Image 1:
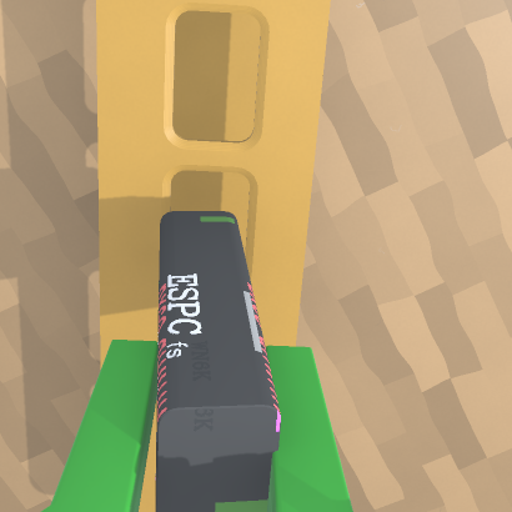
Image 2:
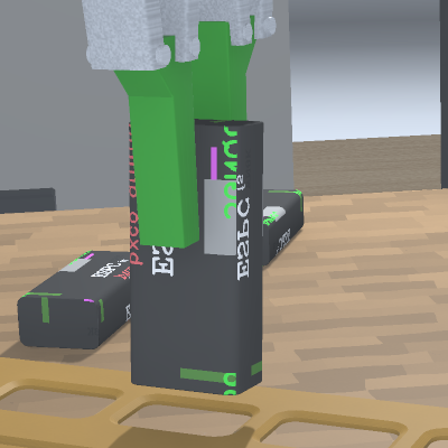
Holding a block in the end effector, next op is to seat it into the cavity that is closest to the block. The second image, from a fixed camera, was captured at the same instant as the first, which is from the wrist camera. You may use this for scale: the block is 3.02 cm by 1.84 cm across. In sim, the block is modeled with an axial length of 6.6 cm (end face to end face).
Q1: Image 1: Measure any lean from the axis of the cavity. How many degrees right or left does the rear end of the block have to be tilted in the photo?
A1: 6° left.
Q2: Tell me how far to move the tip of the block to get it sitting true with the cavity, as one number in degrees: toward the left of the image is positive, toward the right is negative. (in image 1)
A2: -6°
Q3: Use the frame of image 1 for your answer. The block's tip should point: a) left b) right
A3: b
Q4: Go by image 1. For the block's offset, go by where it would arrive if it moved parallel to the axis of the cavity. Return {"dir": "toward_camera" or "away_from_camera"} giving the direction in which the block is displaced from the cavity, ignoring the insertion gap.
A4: {"dir": "away_from_camera"}
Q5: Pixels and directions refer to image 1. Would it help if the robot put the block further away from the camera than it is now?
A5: No
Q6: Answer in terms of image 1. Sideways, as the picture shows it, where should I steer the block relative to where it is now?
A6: Further right
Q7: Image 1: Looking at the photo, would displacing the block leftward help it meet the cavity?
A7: No
